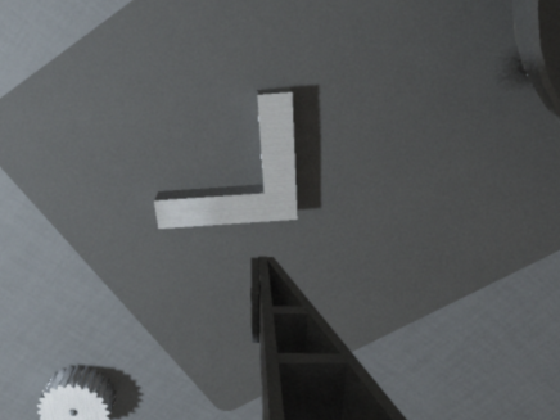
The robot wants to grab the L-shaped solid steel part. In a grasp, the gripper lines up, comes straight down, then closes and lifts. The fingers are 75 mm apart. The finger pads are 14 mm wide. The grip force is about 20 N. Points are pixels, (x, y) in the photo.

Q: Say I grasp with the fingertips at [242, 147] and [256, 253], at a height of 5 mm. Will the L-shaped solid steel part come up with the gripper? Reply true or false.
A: true
